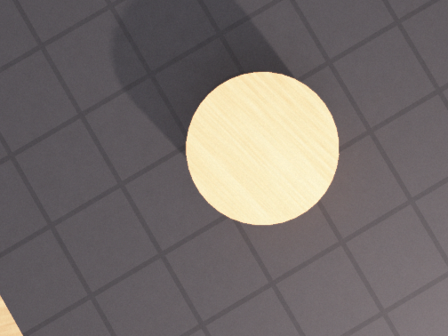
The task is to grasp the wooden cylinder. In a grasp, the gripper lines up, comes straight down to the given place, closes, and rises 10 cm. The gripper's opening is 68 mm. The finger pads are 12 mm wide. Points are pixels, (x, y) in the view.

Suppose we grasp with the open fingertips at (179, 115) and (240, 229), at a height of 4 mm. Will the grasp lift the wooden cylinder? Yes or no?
No
